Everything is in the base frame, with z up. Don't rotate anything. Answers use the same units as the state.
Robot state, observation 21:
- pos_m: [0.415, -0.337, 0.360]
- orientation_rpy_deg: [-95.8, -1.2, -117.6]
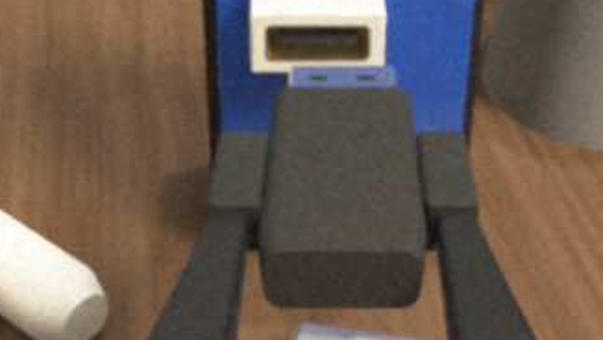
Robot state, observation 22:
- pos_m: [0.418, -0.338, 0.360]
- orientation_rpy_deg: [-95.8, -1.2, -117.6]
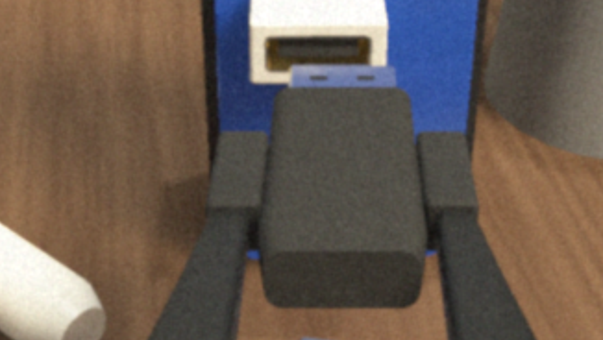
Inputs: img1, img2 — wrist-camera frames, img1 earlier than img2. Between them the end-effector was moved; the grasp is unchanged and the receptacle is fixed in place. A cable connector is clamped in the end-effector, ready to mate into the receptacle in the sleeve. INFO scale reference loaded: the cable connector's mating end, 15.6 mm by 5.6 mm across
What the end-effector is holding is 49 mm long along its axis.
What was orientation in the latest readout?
[-95.8, -1.2, -117.6]
